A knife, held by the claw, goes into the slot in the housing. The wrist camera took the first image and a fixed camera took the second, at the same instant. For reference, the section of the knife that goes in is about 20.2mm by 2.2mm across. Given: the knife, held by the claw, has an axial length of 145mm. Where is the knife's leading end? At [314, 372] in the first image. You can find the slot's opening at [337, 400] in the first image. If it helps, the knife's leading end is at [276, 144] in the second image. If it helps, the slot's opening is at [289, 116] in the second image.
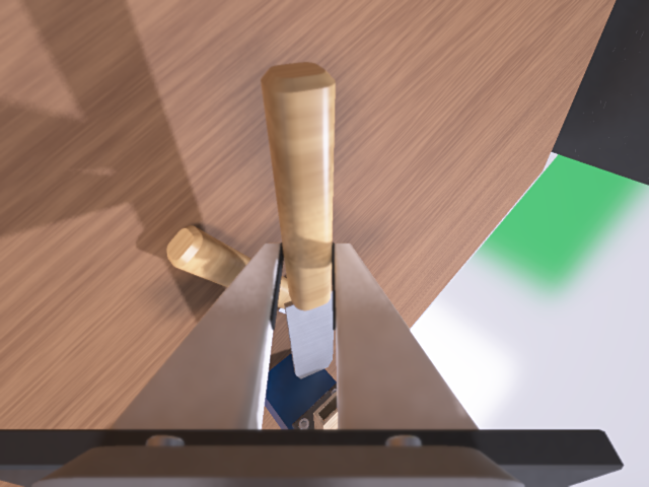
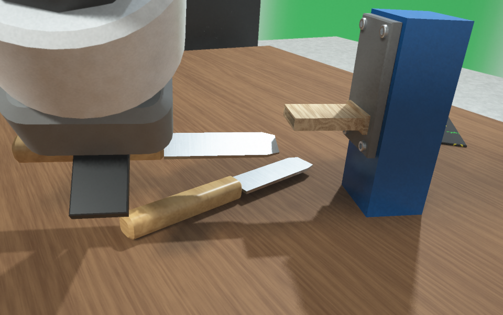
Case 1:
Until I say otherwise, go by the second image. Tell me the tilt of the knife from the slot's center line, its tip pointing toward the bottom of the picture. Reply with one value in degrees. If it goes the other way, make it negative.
0
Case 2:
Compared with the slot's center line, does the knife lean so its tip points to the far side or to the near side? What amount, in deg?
0°
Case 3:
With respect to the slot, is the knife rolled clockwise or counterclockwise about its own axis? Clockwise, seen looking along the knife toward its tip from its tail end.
clockwise
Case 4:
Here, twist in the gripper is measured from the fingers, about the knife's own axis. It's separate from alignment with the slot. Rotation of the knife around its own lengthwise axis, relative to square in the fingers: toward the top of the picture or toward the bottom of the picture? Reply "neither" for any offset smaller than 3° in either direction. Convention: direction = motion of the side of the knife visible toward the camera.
up
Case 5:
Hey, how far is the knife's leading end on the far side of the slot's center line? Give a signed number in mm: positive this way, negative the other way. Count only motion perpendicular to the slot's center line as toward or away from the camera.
5.7
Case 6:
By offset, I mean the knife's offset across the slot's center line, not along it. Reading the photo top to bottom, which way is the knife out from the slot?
Toward the bottom
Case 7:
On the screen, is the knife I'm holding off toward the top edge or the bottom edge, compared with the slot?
bottom
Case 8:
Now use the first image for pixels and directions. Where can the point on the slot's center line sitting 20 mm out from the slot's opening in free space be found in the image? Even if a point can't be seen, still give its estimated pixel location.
[338, 385]
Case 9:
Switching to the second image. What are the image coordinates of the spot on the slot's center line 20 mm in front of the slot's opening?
[255, 117]
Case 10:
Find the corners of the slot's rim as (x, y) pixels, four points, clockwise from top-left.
[284, 107], [294, 120], [293, 127], [284, 114]
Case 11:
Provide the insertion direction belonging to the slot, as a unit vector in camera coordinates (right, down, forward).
[0.98, -0.02, 0.18]
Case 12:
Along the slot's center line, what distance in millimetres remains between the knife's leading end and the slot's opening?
6.1 mm
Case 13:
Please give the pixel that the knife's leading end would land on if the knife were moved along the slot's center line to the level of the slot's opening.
[286, 144]
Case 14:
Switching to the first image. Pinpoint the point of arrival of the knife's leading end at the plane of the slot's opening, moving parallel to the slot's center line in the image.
[314, 376]
